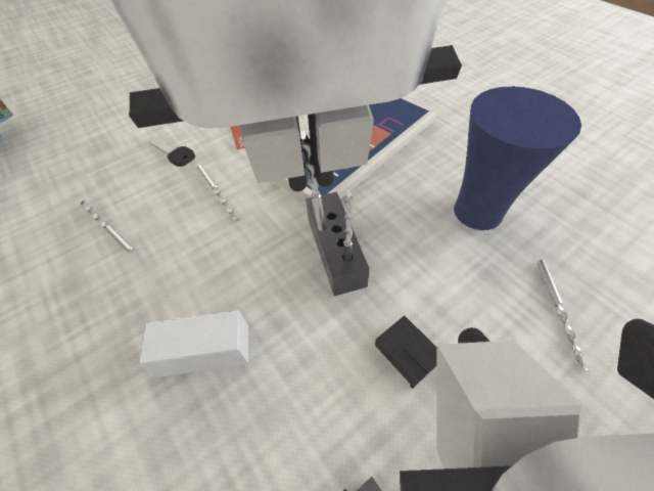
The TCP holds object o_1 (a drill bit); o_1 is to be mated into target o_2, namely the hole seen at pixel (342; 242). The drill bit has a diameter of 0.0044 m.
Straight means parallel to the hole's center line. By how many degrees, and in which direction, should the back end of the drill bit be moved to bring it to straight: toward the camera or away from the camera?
7°, away from the camera

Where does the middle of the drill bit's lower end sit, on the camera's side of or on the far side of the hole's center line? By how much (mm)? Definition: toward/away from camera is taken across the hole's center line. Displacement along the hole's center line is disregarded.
0.8 mm to the camera's side

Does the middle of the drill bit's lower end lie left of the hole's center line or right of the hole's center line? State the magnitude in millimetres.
10.6 mm left

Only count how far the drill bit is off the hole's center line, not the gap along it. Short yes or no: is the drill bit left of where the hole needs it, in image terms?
Yes

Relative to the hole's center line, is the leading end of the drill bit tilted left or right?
Right

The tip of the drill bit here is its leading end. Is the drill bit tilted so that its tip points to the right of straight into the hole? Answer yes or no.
yes
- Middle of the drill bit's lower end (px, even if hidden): (322, 227)
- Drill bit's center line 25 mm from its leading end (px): (316, 200)
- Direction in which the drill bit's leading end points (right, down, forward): [0.08, 0.46, 0.89]

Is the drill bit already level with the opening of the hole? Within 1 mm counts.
No
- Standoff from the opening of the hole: 14.7 mm
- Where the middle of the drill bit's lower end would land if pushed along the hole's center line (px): (323, 244)
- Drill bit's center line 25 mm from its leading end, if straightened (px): (319, 195)
